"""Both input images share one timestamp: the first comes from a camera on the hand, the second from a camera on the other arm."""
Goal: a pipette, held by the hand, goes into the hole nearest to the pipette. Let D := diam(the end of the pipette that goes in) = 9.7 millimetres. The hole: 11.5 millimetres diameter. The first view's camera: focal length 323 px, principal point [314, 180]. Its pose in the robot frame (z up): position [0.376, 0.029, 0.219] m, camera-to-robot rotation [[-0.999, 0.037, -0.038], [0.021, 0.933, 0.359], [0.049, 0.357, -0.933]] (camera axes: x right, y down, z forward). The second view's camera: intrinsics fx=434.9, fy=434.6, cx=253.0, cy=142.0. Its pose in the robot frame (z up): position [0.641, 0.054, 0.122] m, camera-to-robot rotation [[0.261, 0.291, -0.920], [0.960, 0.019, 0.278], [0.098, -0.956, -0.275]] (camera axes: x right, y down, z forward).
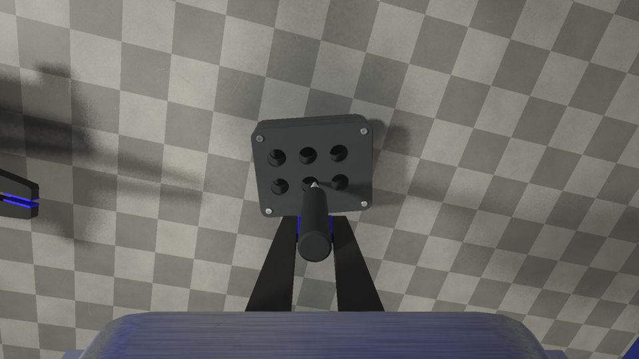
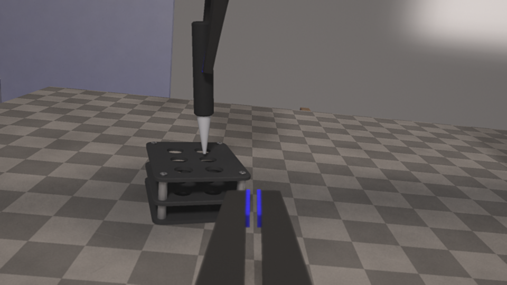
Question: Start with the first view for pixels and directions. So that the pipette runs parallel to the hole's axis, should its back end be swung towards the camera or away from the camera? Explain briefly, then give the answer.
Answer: Leading end at [314, 183]
50 mm back along its center line: [314, 213]
If it were straight, that would be at [319, 221]
The difference has a component of 8.9 px towards the camera
At about 1.88 px/mm, that's 8.9 / 1.88 = 4.7 mm
Its back end leans asin(4.7 / 50) = 5° that way, so its leading end points away from the camera
Answer: away
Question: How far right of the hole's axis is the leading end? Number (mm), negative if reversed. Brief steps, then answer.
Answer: Leading end at [314, 183], hole at [310, 184]
Gap along the axis ≈ 3.2 mm
Pushed straight in, it lands at [314, 181]
Its miss has a component of 4.7 px right
Scale that way ≈ 1.58 px/mm
Offset = 4.7 / 1.58 = 3.0 mm
Answer: 3.0
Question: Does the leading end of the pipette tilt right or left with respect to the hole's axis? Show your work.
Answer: Leading end at [314, 183]
50 mm back along its center line: [314, 213]
If it were straight, that would be at [319, 221]
The difference has a component of 4.1 px left
At about 2.11 px/mm, that's 4.1 / 2.11 = 1.9 mm
Its back end leans asin(1.9 / 50) = 2° that way, so its leading end points right
Answer: right
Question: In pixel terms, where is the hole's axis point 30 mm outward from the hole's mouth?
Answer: [312, 205]
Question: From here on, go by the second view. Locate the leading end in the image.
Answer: [204, 153]
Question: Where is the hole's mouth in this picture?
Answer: [208, 159]
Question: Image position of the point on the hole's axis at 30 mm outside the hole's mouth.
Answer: [211, 115]
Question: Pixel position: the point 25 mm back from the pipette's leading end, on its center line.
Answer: [203, 117]
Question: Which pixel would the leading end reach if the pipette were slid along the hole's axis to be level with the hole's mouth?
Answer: [204, 157]
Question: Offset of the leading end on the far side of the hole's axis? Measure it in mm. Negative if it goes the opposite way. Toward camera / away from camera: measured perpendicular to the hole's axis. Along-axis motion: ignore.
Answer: 2.4
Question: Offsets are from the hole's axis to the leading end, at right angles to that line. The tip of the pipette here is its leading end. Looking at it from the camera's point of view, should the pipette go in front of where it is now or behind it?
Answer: front
